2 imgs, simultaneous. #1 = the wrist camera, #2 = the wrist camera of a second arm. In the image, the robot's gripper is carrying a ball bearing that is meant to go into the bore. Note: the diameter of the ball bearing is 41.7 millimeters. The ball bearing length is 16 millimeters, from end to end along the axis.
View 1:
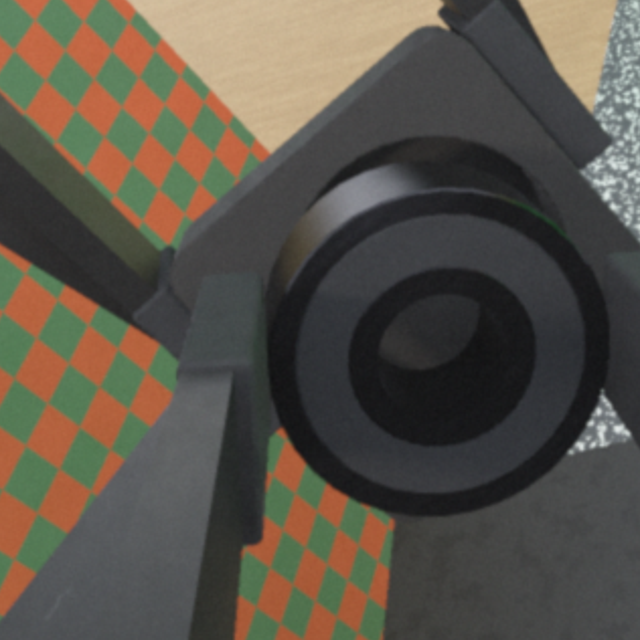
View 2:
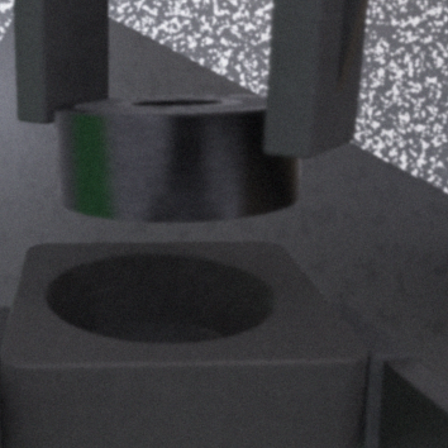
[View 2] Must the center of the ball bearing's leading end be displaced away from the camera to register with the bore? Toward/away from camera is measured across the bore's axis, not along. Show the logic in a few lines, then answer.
View 2: leading end at [177, 194], bore at [159, 291]
View 1: leading end at [420, 313], bore at [431, 275]
Let g be the gap along the axis, d the offset away from view 2's camera, and s the offset to the right in view 2
s ≈ 2.8 mm
In view 2 it looks 16.9 mm out along the axis: 0.92 g + 0.38 d = 16.9
In view 1 it looks 4.1 mm out along the axis: 0.31 g + 0.93 d + 0.21 s = 4.1
Solving: g = 19.5 mm, d = -2.7 mm
Answer: Yes

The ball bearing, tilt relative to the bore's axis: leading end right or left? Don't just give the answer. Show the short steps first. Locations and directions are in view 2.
Leading end at [177, 194]
10 mm back along its center line: [177, 137]
If it were straight, that would be at [179, 137]
The difference has a component of 2.4 px left
At about 5.85 px/mm, that's 2.4 / 5.85 = 0.4 mm
Its back end leans asin(0.4 / 10) = 2° that way, so its leading end points right
Answer: Right

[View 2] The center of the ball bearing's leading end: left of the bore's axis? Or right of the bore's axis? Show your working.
Leading end at [177, 194], bore at [159, 291]
Gap along the axis ≈ 19.4 mm
Pushed straight in, it lands at [174, 297]
Its miss has a component of 15.0 px right
Scale that way ≈ 5.43 px/mm
Offset = 15.0 / 5.43 = 2.8 mm
Answer: Right

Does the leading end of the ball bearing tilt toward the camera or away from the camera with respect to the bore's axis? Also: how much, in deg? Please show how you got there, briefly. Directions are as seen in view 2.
If it were straight, the ball bearing would be seen about 75° from end-on
It's seen about 78° from end-on
Its back end leans 78 - 75 = 3° away from the camera, so its leading end points toward the camera
Answer: 3 degrees toward
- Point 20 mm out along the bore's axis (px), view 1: [449, 318]
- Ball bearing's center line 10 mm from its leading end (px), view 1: [434, 340]
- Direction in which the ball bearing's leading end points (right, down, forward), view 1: [-0.14, -0.18, 0.97]
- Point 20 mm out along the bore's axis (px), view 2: [162, 187]
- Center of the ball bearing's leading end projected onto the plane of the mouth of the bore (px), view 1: [407, 272]

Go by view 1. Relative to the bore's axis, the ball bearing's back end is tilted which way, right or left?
Right

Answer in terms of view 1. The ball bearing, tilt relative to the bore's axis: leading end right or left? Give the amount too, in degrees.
3 degrees left

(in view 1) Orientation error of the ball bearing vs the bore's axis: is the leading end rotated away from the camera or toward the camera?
Toward
